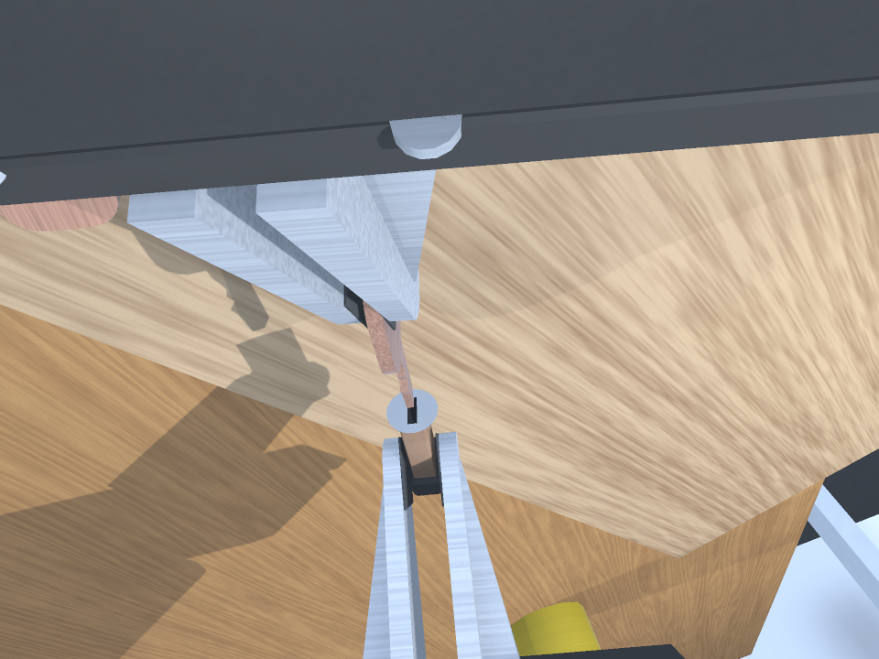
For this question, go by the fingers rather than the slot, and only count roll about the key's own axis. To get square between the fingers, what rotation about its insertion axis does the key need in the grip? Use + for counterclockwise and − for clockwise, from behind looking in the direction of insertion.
-4°
